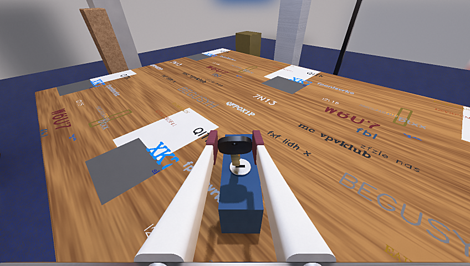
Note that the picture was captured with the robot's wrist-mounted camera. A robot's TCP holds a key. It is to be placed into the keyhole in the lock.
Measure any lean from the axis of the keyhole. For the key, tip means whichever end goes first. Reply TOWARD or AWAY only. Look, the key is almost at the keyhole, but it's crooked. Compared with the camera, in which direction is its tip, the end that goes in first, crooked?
AWAY
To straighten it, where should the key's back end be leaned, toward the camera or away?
It should be leaned away from the camera.
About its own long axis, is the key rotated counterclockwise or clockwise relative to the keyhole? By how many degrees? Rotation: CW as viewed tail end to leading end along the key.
Can't tell exactly from this view: probably between 15° clockwise and 20° counterclockwise. A closer look or another angle would help.
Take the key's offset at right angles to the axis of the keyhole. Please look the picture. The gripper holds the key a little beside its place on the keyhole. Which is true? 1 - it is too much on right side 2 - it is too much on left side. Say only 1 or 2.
2
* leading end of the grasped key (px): [237, 164]
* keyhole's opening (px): [240, 166]
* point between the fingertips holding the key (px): [234, 139]
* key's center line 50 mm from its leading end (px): [234, 142]
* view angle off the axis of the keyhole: 41°
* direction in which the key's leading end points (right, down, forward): [0.04, 0.47, 0.88]
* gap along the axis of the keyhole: 2.3 mm
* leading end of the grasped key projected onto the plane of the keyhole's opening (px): [237, 166]
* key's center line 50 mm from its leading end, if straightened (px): [236, 121]
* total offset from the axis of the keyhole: 3.1 mm
